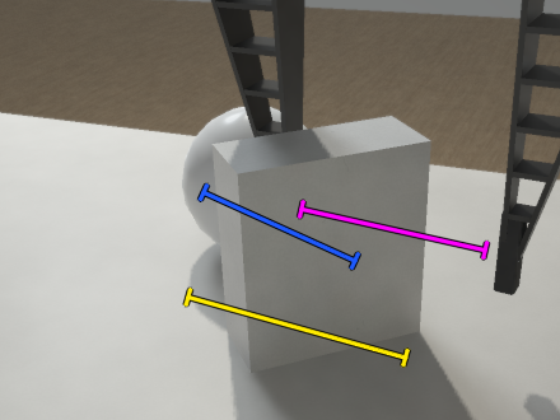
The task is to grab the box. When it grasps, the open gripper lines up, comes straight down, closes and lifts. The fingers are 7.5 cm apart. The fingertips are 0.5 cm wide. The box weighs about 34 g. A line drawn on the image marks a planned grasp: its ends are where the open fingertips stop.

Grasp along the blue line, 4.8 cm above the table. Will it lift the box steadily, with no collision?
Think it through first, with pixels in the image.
Open fingertips: (203, 192) and (354, 260)
Way in: clear.
The fingers overlap it by 2.6 cm from their tips.
Width at the pads: 3.2 cm
Once gripped, the pads press on it about 20° from head-on.
Weight: about 34 g
Center of mass: (321, 243), 1.8 cm horizontally from the middle of where it's gripped
The pads can hold that.
Answer: Yes
